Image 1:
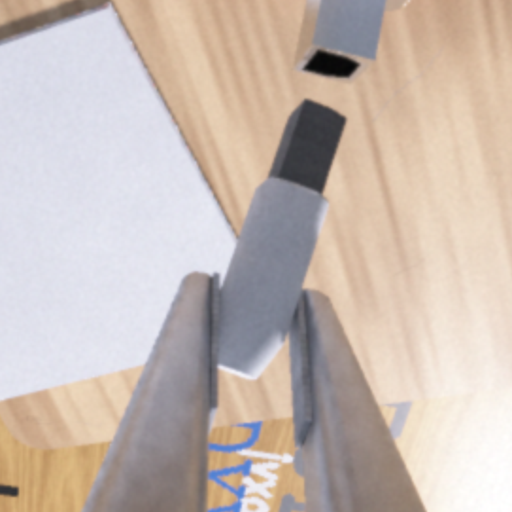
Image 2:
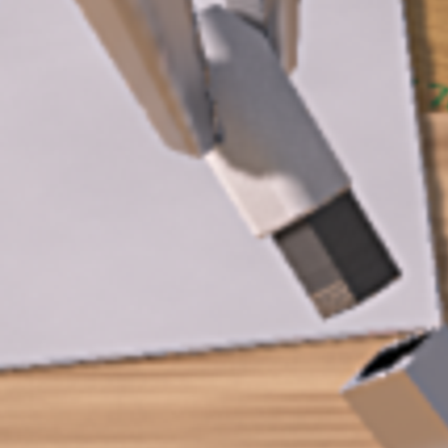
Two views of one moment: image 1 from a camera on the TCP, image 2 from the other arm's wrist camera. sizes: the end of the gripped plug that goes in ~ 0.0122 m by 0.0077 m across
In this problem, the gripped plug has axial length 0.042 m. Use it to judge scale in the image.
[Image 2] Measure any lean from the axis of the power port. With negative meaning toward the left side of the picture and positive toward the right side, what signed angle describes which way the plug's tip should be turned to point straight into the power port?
+5.9°
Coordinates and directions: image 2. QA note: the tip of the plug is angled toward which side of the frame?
Left
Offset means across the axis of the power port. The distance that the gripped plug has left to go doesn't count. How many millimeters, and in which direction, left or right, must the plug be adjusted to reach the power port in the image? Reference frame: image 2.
1.3 mm, left
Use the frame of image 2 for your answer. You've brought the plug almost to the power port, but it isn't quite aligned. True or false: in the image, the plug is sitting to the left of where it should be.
False
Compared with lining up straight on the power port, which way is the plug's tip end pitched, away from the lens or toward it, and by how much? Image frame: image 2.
Toward the lens, 4.5°
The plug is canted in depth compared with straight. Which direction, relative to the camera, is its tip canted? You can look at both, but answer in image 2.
Toward the camera
